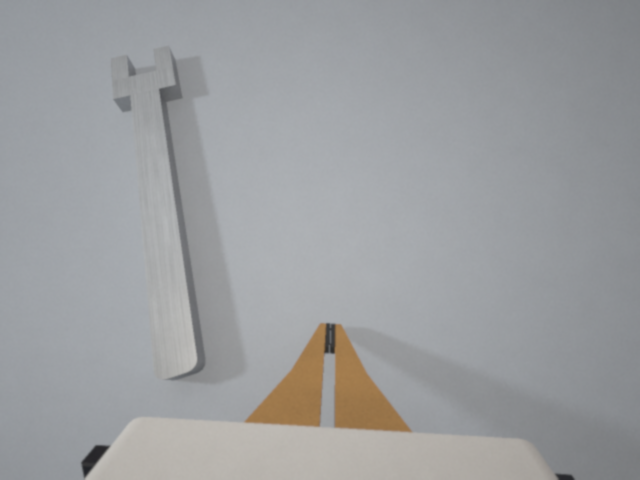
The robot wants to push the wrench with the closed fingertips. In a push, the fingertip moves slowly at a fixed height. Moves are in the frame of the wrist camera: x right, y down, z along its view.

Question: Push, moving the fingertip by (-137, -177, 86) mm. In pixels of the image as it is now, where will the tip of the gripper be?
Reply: (146, 63)

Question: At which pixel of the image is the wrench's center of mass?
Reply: (156, 165)

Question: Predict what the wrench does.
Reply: It slides, and turns counterclockwise by about 10° (seen from above).
